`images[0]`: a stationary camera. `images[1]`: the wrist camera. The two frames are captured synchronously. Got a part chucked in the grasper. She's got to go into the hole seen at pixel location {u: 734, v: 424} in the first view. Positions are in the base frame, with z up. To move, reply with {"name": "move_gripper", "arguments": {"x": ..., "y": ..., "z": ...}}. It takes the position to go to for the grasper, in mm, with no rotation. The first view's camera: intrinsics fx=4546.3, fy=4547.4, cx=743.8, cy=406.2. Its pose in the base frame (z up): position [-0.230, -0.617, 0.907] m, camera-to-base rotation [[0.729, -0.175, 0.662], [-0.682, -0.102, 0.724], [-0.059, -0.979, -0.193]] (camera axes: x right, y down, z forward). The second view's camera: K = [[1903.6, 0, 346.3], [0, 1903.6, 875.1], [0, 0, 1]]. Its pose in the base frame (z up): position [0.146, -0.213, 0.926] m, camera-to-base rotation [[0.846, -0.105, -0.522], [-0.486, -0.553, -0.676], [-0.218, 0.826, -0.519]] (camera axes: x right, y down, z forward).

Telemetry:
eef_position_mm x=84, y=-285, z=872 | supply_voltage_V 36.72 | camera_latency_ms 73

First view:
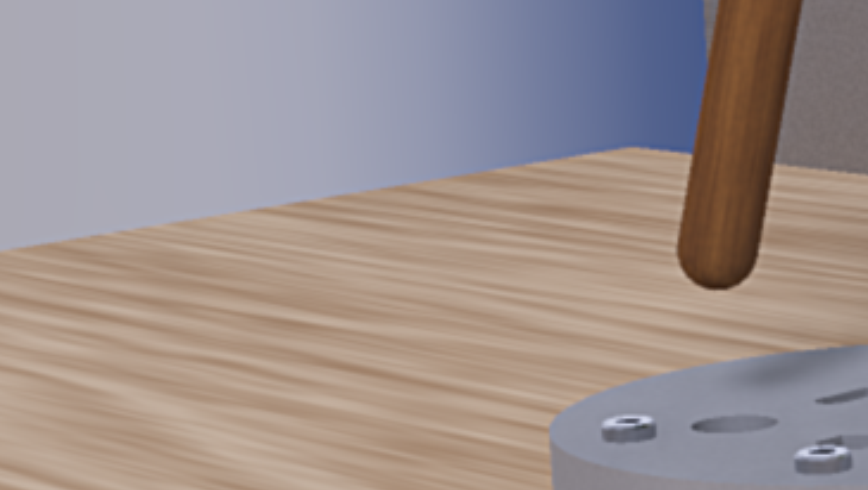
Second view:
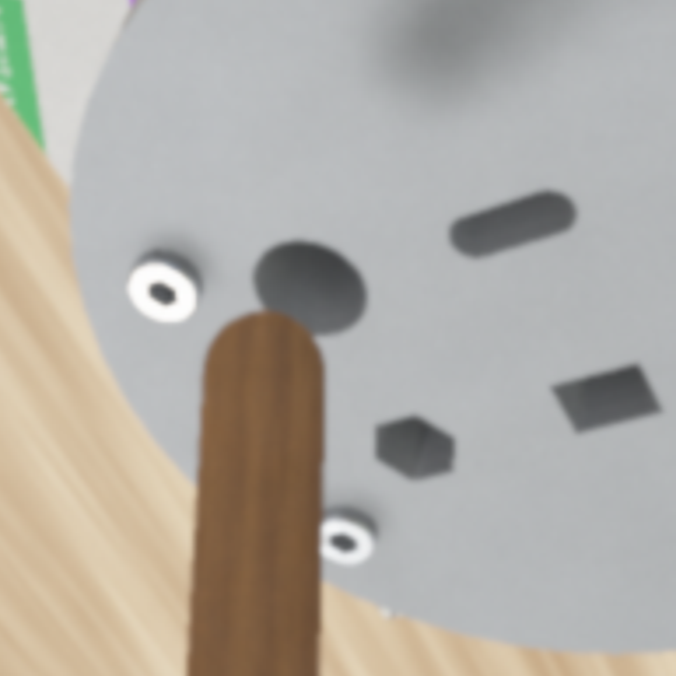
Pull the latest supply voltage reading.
36.72 V
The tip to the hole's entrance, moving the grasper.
{"name": "move_gripper", "arguments": {"x": 80, "y": -291, "z": 859}}
